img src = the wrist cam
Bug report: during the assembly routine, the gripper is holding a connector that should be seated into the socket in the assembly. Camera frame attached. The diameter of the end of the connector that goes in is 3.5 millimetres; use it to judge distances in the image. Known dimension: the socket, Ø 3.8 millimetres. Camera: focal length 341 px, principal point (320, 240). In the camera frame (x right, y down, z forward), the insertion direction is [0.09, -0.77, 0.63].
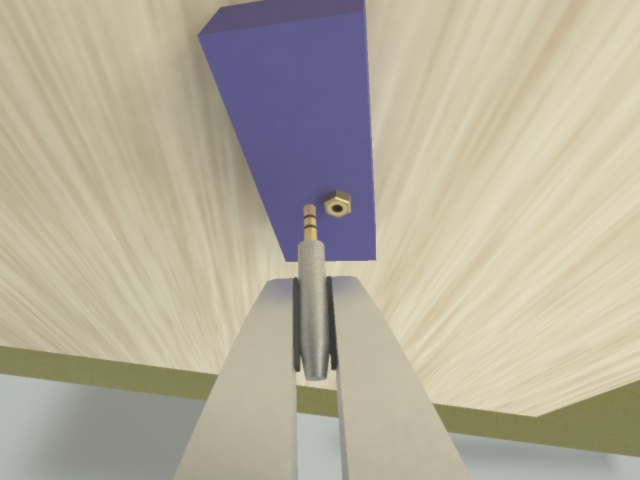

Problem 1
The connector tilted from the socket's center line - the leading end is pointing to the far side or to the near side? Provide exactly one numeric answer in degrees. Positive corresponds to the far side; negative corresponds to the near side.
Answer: -6.3

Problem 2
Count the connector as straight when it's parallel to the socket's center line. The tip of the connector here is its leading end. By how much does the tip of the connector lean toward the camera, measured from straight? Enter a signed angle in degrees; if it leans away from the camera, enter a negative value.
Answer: 6.3°
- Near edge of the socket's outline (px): (338, 204)
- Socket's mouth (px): (337, 208)
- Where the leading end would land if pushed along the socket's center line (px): (312, 189)

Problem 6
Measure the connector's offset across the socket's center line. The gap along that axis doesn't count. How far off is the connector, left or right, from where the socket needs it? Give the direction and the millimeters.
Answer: 8.7 mm left

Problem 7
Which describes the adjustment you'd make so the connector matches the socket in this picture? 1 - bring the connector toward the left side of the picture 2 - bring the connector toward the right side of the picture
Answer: 2
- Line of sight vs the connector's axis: 51.9°
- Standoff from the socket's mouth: 7.8 mm
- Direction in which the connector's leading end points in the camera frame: [-0.05, -0.84, 0.54]
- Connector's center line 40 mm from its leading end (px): (314, 340)
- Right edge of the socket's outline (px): (343, 209)
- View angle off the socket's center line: 45.4°
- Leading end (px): (309, 206)

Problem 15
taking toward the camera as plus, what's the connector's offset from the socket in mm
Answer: +7.2 mm

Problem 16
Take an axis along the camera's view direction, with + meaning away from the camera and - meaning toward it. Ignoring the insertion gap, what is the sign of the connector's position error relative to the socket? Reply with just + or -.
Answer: -
